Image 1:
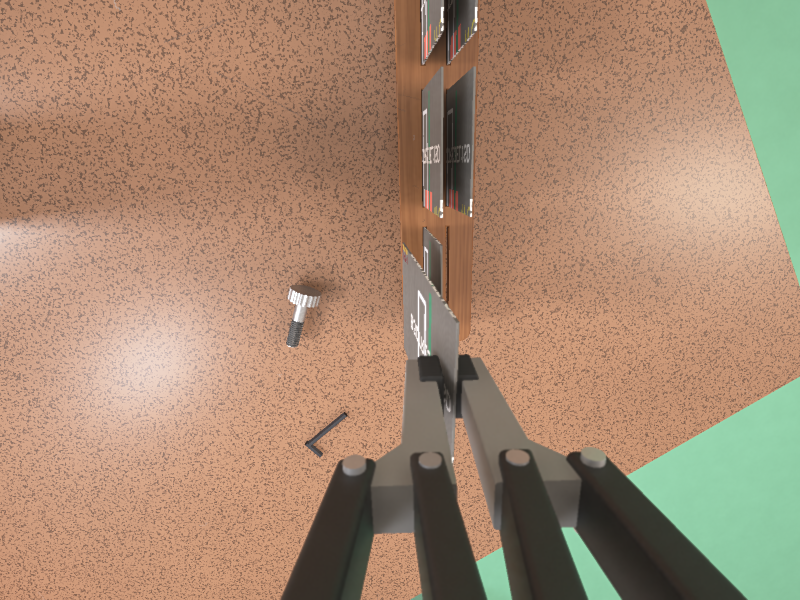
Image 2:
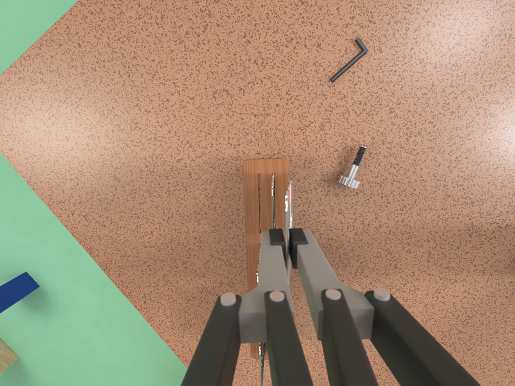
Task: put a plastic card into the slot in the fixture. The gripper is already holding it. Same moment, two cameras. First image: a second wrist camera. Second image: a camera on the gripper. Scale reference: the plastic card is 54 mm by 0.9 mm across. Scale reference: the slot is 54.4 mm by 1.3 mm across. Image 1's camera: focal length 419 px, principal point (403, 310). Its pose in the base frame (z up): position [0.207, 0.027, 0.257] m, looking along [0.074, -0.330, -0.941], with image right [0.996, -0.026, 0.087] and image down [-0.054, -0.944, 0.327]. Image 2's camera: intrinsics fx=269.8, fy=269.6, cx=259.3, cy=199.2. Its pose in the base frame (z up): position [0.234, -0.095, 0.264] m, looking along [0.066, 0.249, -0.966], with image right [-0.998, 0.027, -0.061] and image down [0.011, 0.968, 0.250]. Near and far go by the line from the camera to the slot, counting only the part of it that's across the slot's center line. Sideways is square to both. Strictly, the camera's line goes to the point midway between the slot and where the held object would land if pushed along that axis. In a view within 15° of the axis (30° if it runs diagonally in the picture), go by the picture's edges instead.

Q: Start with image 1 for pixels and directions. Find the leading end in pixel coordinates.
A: (403, 297)
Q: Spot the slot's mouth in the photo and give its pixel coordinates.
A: (446, 276)
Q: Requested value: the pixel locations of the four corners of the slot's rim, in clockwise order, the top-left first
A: (446, 228), (448, 228), (447, 320), (445, 320)
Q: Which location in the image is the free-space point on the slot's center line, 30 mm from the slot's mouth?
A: (458, 291)
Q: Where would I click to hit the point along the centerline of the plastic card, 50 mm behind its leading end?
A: (427, 347)
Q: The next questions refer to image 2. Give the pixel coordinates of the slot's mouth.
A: (260, 204)
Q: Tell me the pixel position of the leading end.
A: (292, 213)
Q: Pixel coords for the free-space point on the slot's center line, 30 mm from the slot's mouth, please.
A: (257, 214)
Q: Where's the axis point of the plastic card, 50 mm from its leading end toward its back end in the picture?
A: (289, 231)
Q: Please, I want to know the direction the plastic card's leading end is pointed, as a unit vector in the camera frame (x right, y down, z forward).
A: [0.15, -0.17, 0.97]
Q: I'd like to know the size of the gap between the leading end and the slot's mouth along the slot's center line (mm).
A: 30.8 mm
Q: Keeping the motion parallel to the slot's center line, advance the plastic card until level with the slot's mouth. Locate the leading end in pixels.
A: (290, 202)
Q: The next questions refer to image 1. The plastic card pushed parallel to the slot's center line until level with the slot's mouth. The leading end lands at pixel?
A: (399, 280)
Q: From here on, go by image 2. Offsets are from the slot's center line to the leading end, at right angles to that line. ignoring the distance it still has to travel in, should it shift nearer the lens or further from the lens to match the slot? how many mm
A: further from the lens, 2.3 mm
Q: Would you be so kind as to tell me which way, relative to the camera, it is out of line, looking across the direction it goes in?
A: Toward the camera
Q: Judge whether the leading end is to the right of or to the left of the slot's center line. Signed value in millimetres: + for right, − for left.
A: +26.5
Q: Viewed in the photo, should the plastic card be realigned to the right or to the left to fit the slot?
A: Left
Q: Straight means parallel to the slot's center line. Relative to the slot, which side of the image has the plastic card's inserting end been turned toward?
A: Right
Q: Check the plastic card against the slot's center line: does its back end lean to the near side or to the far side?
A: Near side
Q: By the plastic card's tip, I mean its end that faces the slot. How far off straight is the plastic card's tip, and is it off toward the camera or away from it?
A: 5°, away from the camera
